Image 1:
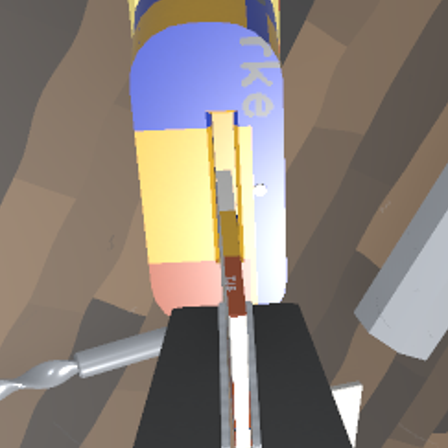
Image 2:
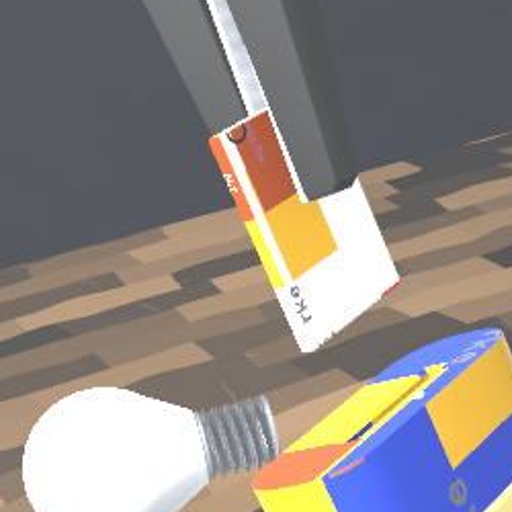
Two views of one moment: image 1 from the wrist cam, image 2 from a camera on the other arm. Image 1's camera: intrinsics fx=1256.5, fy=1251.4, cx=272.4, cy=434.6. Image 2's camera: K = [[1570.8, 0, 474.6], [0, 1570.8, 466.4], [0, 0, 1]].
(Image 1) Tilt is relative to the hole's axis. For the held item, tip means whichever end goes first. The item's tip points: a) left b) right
a
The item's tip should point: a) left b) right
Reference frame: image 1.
b
